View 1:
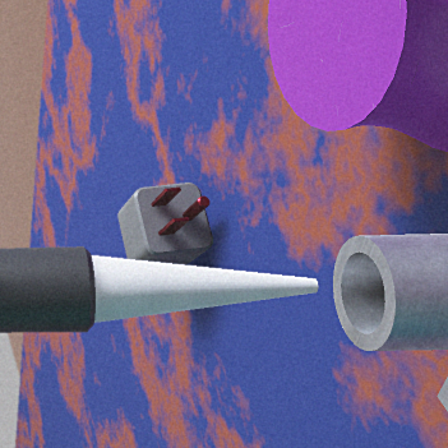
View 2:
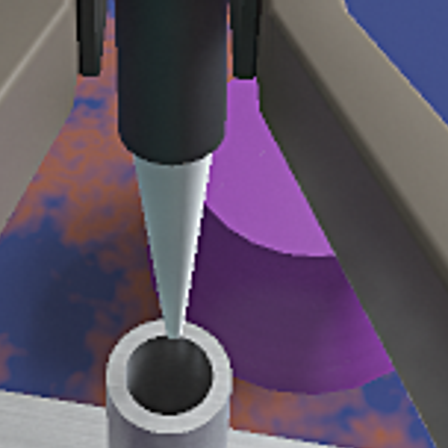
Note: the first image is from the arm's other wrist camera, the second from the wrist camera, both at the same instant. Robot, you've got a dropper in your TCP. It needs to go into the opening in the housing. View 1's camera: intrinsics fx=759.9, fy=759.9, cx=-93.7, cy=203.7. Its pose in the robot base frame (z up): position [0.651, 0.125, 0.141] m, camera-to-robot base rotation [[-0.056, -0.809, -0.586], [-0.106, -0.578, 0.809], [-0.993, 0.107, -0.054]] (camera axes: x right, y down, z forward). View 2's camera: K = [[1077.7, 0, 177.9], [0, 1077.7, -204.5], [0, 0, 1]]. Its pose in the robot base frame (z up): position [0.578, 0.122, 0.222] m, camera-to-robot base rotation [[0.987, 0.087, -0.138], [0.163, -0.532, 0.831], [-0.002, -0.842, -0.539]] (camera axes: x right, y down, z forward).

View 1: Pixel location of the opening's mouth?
(361, 292)
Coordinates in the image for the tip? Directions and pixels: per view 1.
(315, 285)
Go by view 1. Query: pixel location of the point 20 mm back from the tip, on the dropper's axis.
(191, 287)
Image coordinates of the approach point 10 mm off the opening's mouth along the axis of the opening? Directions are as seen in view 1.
(299, 294)
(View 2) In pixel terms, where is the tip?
(174, 333)
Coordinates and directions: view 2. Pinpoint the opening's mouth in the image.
(169, 373)
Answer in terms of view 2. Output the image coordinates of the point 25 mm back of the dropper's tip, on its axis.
(172, 201)
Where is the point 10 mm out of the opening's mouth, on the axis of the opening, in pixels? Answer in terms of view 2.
(170, 327)
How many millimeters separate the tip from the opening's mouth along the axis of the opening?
7 mm
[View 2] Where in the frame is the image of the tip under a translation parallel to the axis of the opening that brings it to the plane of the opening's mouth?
(173, 364)
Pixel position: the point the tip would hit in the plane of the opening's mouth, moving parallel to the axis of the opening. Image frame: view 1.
(358, 284)
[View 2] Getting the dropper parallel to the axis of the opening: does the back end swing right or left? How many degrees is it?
2 deg right
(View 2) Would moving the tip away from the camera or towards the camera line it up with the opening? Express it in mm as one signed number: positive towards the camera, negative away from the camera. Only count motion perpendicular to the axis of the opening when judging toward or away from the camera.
2
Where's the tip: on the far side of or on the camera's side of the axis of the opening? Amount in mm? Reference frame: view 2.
2 mm to the far side
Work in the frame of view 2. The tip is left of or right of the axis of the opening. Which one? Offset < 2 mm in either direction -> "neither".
neither
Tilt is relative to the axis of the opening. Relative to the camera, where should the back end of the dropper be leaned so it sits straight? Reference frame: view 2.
Toward the camera
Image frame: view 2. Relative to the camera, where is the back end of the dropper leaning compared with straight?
Away from the camera
